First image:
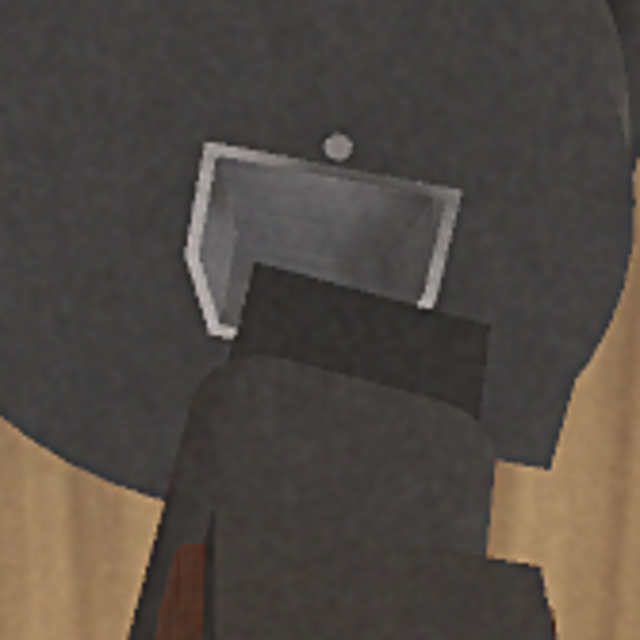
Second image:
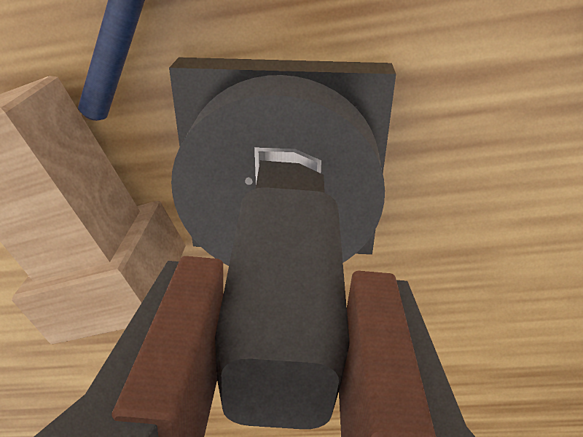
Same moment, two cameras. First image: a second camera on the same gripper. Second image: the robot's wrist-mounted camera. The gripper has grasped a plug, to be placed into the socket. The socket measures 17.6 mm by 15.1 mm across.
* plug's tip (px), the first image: (348, 371)
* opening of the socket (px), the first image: (314, 259)
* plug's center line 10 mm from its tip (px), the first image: (332, 457)
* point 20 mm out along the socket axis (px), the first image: (293, 416)
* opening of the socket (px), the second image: (287, 182)
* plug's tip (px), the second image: (290, 193)
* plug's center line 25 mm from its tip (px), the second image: (286, 264)
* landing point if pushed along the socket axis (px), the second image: (292, 170)
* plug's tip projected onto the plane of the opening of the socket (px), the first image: (357, 282)
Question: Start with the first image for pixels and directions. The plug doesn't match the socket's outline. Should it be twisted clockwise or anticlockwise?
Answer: anticlockwise
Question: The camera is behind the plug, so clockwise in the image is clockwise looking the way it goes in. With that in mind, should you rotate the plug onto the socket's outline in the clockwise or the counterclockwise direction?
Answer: Rotate it in the counterclockwise direction.
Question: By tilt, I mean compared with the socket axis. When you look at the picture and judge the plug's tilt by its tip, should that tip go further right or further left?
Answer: The tip should go further left.
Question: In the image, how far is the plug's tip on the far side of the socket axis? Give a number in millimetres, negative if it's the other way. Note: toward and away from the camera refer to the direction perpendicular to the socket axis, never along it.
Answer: 1.6
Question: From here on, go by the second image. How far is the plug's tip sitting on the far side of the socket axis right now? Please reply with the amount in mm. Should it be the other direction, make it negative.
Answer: -3.8
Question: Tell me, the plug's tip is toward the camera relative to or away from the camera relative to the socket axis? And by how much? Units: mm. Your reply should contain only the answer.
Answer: toward, 3.8 mm
